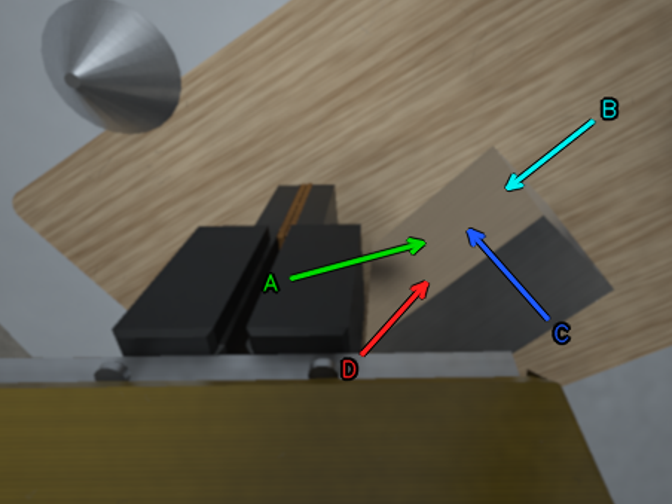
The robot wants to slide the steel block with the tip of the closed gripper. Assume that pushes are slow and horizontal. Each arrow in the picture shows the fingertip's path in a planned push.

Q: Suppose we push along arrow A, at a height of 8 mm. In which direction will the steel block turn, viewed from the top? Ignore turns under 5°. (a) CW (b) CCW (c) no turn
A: c
